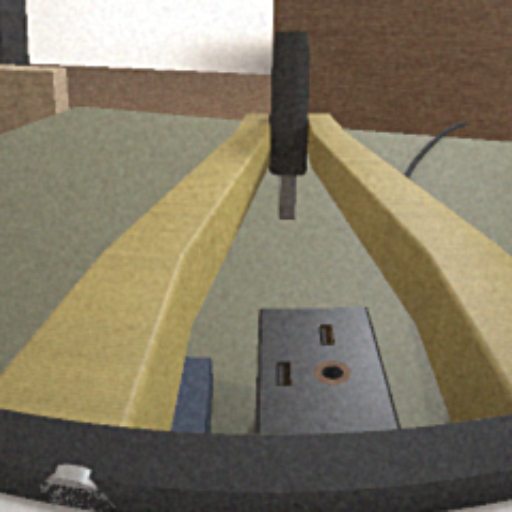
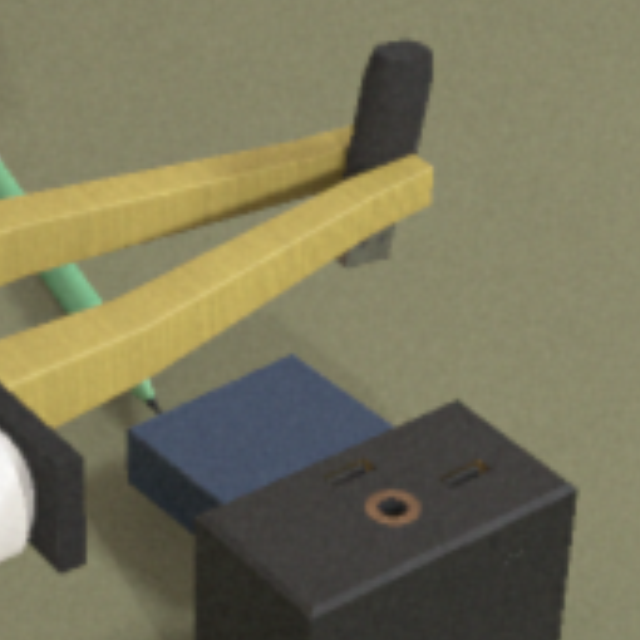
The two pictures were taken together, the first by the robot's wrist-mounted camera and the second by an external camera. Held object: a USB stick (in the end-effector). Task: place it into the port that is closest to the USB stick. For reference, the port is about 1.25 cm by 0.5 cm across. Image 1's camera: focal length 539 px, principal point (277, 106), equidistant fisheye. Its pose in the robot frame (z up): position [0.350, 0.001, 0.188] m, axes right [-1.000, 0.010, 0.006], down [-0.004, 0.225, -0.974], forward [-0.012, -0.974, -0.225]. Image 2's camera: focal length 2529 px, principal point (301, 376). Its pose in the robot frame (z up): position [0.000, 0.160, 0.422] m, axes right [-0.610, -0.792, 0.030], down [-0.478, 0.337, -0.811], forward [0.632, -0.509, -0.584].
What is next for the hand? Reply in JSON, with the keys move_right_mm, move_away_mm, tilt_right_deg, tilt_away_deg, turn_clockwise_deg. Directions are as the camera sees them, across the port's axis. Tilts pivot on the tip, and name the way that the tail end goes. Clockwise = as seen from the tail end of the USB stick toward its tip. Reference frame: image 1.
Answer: {"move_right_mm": -0.1, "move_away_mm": -0.1, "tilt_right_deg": -1, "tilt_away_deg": -9, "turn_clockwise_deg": 0}
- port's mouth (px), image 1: (283, 373)
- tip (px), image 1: (286, 213)
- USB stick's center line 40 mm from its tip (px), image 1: (290, 67)
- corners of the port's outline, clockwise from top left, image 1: (275, 361), (290, 361), (292, 386), (276, 386)
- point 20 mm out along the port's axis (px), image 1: (284, 325)
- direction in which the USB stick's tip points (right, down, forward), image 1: [-0.02, 1.00, 0.07]
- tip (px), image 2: (361, 259)
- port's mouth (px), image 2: (349, 472)
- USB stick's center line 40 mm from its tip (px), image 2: (395, 90)
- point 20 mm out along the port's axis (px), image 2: (353, 401)
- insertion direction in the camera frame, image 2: [-0.03, 0.81, 0.58]
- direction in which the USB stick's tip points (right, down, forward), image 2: [-0.16, 0.84, 0.51]
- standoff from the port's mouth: 57.8 mm
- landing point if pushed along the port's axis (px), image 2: (349, 472)
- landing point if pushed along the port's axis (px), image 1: (283, 373)

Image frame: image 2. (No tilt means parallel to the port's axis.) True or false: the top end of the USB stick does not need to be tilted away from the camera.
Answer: True

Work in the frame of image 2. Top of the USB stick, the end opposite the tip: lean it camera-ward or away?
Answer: Camera-ward
